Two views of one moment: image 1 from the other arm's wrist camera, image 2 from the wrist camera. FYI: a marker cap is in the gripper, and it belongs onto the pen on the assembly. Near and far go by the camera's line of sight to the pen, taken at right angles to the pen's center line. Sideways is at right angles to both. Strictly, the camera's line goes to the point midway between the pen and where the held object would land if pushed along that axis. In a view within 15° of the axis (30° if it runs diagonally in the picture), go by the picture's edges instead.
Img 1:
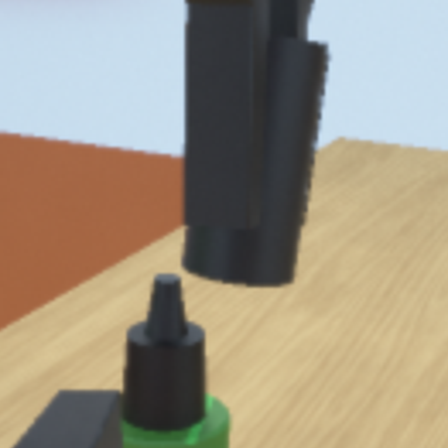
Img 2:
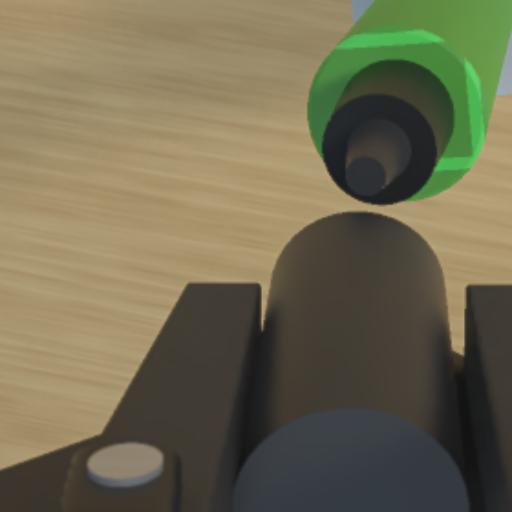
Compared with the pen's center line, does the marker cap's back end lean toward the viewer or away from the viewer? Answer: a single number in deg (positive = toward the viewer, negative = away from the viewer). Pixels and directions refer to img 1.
-7

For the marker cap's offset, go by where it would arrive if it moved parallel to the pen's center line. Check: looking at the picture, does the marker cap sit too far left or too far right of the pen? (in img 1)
Too far right

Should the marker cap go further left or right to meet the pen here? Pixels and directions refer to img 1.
left

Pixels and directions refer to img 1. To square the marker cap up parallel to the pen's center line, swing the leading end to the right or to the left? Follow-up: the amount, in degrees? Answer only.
Right, 6°

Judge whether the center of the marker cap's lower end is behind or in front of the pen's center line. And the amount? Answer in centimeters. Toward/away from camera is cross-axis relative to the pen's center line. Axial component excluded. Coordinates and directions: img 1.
In front, 0.36 cm

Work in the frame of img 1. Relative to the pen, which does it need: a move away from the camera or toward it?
away
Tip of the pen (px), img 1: [167, 277]
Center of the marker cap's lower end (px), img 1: [237, 273]
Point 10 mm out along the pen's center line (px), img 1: [168, 215]
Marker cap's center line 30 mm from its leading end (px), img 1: [265, 78]
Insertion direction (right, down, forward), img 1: [-0.06, 0.97, 0.25]
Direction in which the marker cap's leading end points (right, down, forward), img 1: [-0.15, 0.98, 0.12]
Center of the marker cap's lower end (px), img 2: [357, 291]
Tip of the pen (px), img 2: [365, 176]
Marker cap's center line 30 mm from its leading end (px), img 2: [351, 464]
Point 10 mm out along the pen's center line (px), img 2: [349, 209]
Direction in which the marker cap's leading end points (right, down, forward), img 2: [-0.01, -0.28, 0.96]
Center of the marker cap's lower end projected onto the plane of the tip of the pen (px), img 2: [361, 282]
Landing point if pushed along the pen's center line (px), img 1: [237, 286]

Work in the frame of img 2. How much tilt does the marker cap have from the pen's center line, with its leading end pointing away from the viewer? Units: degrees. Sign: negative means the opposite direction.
0
